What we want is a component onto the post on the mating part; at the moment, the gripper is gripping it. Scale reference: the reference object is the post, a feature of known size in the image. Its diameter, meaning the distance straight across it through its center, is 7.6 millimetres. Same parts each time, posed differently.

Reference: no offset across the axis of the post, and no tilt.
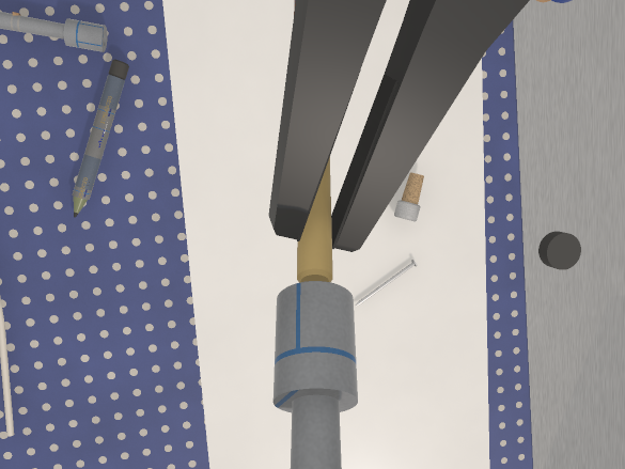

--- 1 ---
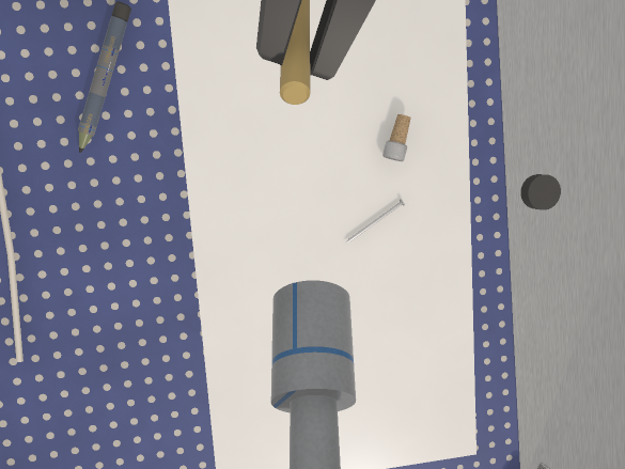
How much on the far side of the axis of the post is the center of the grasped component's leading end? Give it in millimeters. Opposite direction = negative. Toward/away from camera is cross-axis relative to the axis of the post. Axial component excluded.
4.9
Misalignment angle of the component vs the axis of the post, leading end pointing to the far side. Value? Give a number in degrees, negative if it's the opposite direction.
0
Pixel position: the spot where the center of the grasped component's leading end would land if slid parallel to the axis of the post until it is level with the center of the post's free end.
[310, 110]

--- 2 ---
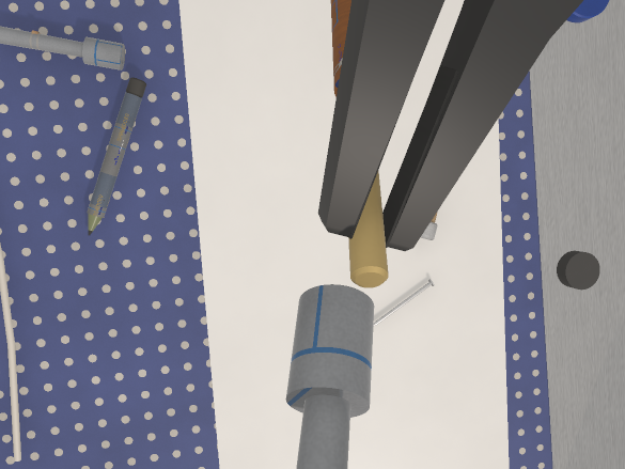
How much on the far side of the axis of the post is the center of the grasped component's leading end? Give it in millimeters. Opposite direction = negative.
7.1
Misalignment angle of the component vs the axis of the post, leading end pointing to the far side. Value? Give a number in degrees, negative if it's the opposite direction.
1
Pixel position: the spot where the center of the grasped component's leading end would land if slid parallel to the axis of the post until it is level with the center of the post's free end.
[336, 299]
